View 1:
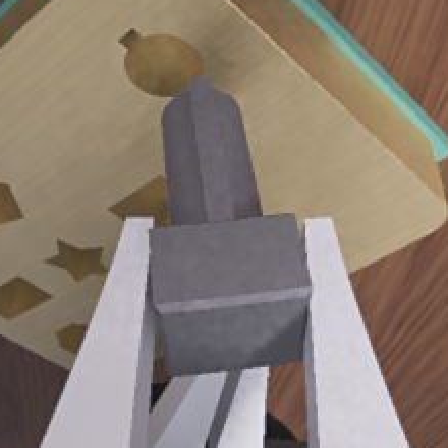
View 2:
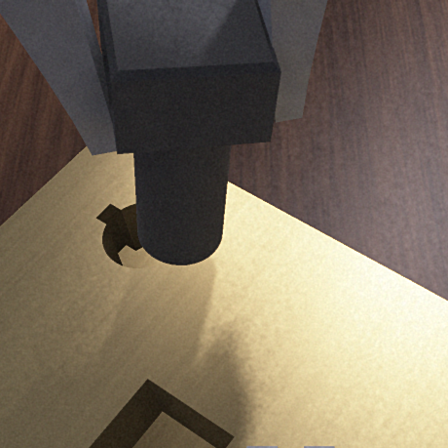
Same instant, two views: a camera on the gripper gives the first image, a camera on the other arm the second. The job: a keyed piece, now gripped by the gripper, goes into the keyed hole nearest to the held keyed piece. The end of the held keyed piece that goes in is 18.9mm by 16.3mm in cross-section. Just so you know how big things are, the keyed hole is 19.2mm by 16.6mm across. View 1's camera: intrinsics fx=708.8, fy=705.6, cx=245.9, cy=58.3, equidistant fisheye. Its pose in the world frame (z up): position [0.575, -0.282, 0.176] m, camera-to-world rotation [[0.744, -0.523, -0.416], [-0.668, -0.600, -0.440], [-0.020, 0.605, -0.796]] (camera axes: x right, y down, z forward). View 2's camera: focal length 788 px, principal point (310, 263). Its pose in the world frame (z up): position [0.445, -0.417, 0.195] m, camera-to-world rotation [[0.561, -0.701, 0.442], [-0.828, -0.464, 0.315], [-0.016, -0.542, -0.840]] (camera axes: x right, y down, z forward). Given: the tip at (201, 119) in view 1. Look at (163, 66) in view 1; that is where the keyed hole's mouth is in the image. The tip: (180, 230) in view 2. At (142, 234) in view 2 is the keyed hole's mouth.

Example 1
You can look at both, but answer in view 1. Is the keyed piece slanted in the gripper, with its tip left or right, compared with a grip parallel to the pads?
Left

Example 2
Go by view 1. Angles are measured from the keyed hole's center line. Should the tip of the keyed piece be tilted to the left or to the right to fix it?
The tip should be tilted to the right.

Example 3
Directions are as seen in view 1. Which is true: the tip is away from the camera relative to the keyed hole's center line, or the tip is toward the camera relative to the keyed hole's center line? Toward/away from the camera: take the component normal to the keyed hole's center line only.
Away

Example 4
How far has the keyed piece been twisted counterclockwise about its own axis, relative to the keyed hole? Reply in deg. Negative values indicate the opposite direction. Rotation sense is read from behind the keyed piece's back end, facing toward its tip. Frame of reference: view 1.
-42

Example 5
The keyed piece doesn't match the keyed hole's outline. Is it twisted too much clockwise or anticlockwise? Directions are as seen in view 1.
clockwise

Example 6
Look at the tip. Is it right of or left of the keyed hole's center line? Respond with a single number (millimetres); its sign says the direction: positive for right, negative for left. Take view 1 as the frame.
9

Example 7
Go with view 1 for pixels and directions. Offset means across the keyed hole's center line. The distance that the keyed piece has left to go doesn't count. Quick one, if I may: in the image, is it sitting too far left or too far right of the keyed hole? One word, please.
right
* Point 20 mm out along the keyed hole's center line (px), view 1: (151, 133)
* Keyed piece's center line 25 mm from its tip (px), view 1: (215, 213)
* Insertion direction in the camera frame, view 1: [0.02, -0.61, 0.80]
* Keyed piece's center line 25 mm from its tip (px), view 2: (182, 141)
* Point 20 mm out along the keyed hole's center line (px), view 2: (121, 171)
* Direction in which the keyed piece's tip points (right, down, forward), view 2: [-0.15, 0.56, 0.82]
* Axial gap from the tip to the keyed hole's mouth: 8 mm
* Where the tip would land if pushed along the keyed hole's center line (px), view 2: (186, 253)
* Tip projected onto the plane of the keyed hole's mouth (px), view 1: (204, 93)

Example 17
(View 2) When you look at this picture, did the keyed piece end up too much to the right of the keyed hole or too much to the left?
right

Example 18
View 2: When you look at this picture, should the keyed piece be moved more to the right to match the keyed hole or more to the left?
left
